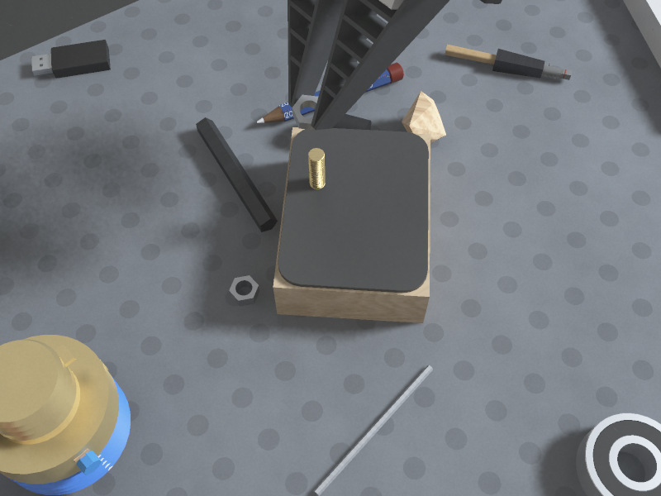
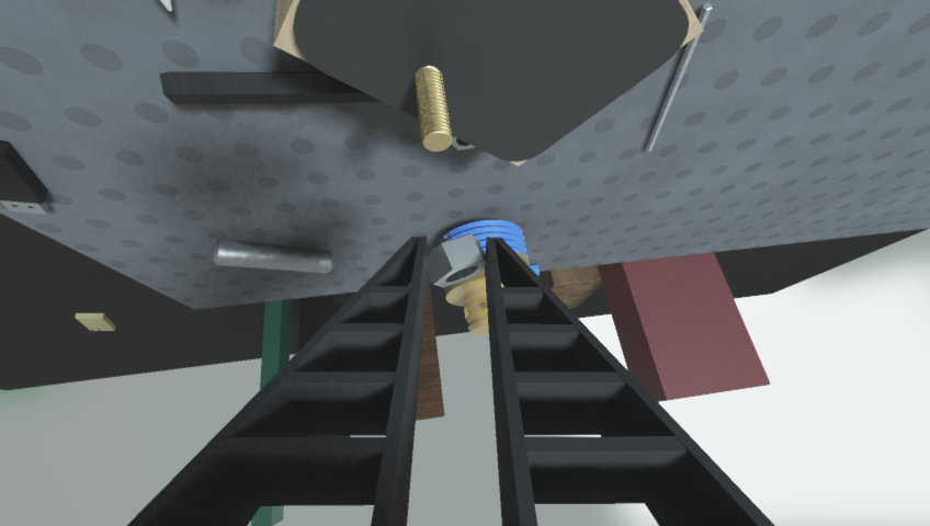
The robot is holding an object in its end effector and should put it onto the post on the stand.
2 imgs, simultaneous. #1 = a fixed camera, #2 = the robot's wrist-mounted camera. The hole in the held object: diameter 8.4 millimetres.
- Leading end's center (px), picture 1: (308, 116)
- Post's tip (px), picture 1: (316, 154)
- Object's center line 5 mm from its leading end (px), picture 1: (309, 111)
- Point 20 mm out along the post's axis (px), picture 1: (315, 126)
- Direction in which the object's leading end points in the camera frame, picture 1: [-0.07, 0.24, 0.97]
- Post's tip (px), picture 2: (437, 142)
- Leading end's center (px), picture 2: (450, 248)
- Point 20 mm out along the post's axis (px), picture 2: (446, 208)
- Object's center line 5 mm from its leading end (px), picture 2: (459, 267)
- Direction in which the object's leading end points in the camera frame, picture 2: [-0.40, -0.88, 0.26]
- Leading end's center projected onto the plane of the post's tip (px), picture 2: (437, 150)
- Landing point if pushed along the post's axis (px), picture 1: (310, 157)
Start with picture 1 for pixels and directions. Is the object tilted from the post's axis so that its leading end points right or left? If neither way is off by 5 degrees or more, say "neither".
neither
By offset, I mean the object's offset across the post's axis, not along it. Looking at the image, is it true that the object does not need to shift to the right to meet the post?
No
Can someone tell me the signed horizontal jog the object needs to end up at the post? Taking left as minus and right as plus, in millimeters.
+3 mm
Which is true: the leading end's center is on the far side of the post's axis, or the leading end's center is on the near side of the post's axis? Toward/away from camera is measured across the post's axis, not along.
Near side
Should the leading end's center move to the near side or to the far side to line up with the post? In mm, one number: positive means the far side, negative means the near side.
2
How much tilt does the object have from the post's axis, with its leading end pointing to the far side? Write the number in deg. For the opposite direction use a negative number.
16
